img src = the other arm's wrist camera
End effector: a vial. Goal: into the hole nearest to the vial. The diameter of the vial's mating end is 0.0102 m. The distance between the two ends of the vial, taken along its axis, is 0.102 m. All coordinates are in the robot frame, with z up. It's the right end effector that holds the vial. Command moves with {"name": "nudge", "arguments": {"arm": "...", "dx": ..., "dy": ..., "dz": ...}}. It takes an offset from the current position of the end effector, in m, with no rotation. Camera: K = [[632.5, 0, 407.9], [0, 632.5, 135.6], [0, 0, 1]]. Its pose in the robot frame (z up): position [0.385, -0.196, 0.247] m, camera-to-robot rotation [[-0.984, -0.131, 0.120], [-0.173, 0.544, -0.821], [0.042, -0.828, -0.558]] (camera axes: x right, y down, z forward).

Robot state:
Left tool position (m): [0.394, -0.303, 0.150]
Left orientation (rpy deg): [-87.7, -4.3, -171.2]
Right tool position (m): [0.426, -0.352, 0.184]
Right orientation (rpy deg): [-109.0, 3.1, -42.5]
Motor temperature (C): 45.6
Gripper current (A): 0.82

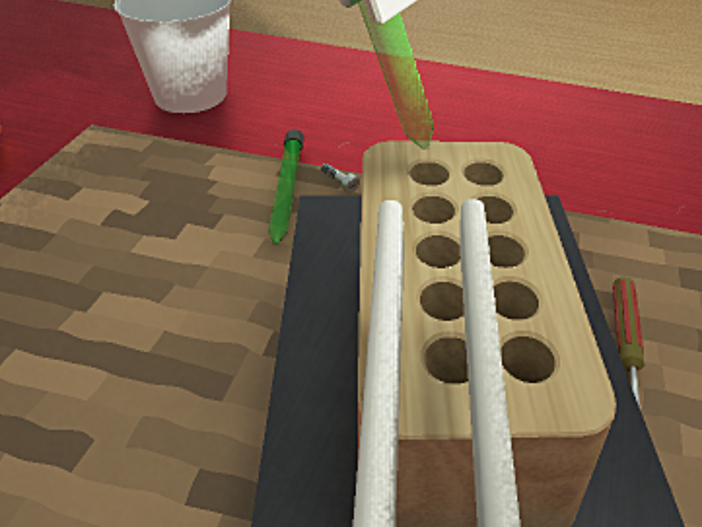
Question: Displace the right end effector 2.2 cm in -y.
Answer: {"name": "nudge", "arguments": {"arm": "right", "dx": 0.000, "dy": -0.022, "dz": 0.000}}

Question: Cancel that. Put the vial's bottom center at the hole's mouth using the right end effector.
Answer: {"name": "nudge", "arguments": {"arm": "right", "dx": -0.002, "dy": 0.000, "dz": -0.010}}
